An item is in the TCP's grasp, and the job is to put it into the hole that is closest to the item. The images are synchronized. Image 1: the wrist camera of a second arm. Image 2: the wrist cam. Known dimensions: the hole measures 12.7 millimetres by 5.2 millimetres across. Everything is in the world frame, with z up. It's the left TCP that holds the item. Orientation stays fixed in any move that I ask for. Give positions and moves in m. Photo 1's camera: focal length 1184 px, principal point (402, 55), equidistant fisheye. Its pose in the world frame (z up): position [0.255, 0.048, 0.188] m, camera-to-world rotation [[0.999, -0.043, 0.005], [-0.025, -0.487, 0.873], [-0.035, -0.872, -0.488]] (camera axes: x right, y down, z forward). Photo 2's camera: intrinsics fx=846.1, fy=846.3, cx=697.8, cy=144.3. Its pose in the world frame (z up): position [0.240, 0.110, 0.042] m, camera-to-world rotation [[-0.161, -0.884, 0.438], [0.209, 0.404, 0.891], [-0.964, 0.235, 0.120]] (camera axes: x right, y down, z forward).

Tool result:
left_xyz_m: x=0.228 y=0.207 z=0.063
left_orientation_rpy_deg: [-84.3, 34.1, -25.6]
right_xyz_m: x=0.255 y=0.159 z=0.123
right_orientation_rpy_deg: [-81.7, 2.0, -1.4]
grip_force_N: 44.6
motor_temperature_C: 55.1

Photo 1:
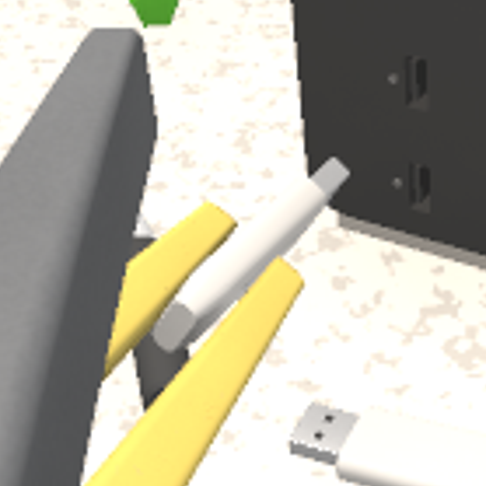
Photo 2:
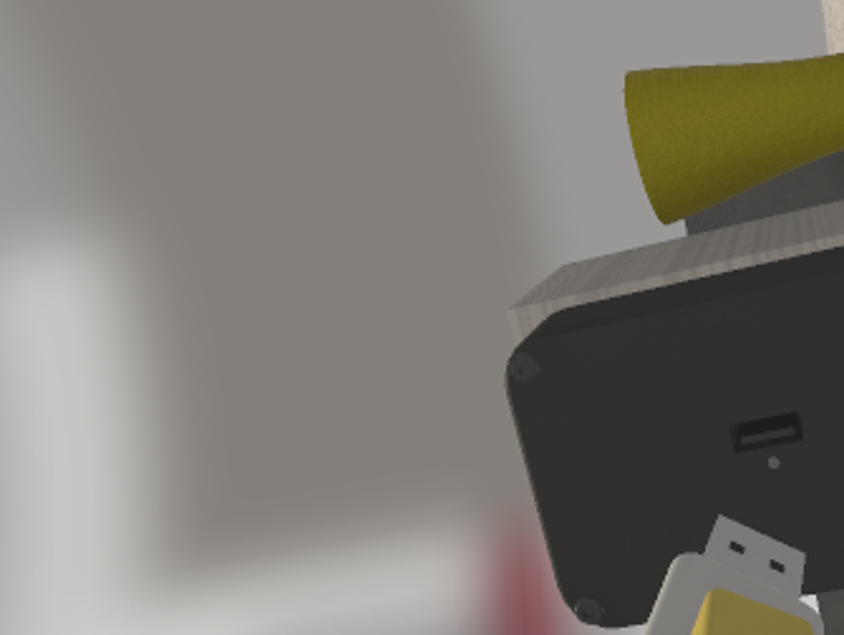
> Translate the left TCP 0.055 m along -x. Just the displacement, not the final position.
x=-0.055 y=0.000 z=0.000
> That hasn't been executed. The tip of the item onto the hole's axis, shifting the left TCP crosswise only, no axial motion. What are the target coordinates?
x=0.227 y=0.208 z=0.063
